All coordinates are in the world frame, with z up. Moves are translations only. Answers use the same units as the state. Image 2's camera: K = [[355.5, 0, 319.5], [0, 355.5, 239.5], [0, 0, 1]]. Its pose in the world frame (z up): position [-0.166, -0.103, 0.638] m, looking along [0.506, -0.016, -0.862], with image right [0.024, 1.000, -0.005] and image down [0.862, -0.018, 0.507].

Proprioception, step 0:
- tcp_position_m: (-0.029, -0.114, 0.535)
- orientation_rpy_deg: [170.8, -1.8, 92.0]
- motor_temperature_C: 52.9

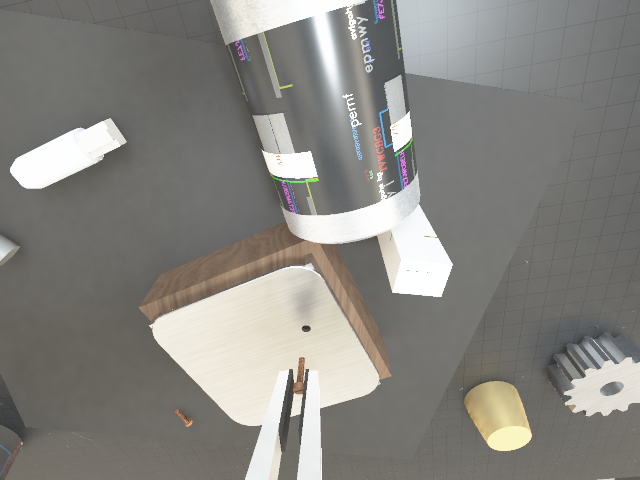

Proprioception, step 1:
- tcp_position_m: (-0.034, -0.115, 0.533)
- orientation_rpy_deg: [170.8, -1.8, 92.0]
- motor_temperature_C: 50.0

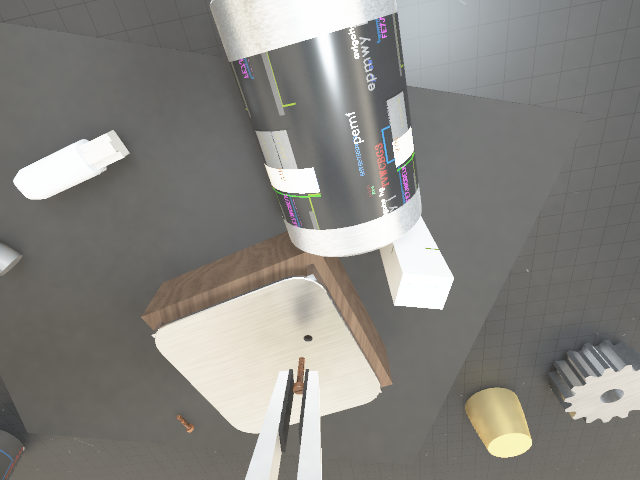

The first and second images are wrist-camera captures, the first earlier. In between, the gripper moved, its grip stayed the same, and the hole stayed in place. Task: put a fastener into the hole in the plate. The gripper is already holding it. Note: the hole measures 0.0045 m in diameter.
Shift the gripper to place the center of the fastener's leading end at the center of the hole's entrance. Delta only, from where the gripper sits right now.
(-0.003, 0.003, -0.010)
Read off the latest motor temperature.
50.0 C
